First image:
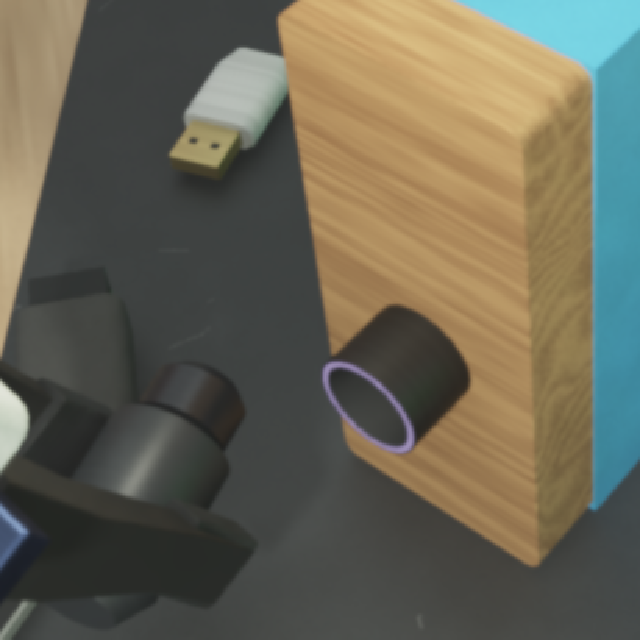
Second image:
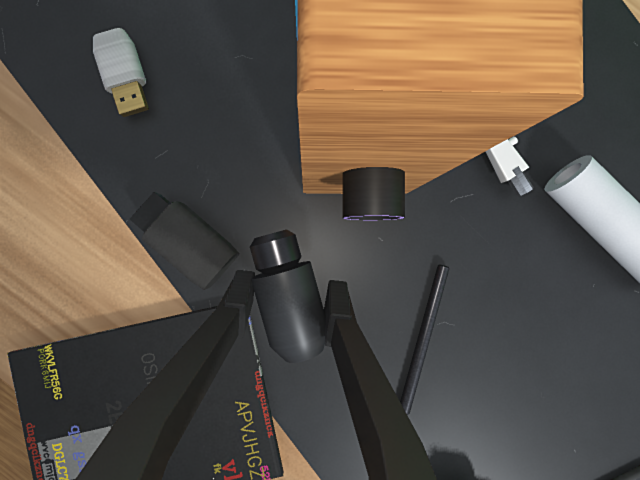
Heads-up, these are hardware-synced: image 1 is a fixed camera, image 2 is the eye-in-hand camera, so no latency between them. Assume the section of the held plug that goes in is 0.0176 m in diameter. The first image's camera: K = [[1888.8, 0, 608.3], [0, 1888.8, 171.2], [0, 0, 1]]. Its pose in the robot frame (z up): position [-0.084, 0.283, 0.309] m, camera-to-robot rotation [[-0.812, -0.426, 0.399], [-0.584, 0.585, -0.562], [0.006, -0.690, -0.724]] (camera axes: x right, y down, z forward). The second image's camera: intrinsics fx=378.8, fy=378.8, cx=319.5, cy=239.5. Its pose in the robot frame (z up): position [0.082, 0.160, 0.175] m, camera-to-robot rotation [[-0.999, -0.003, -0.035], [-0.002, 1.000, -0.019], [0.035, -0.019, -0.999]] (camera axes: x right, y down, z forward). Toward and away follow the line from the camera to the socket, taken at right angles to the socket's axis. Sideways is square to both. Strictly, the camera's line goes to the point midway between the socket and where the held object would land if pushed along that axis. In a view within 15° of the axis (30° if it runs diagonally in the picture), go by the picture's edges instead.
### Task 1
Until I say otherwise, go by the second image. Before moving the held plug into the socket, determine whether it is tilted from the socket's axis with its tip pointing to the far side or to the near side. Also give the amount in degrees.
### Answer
4 degrees to the near side
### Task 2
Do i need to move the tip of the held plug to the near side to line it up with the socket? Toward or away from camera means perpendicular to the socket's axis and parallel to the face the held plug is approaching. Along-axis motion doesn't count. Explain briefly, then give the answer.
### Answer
The second image: tip at (270, 233), socket at (373, 218)
The first image: tip at (208, 382), socket at (367, 407)
Let g be the gap along the axis, d the offset away from the second image's camera, and s the offset to the right in the second image
s ≈ -36.1 mm
In the second image it looks 5.5 mm out along the axis: 1.0 g + 0.08 d + 0.01 s = 5.5
In the first image it looks -23.6 mm across the axis (down is positive): 0.51 d + 0.86 s = -23.6
Solving: g = 4.7 mm, d = 14.6 mm
Answer: Yes
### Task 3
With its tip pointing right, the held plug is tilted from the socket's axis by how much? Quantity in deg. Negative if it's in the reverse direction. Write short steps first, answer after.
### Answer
Tip at (270, 233)
30 mm back along its center line: (292, 310)
If it were straight, that would be at (270, 314)
The difference has a component of 21.4 px right
At about 2.68 px/mm, that's 21.4 / 2.68 = 8.0 mm
Its tail end leans asin(8.0 / 30) = 15° that way, so its tip points left
Answer: -15
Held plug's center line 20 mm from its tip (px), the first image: (154, 472)
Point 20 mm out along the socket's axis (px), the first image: (287, 487)
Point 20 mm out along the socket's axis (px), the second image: (373, 277)
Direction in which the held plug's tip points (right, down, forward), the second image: [-0.26, -0.96, -0.05]
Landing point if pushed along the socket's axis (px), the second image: (270, 220)
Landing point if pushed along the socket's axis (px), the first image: (226, 365)
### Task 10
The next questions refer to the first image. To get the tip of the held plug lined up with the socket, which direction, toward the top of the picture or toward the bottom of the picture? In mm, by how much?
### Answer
22.4 mm down
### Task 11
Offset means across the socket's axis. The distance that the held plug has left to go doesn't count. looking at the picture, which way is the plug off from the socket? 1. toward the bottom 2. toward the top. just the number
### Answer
2
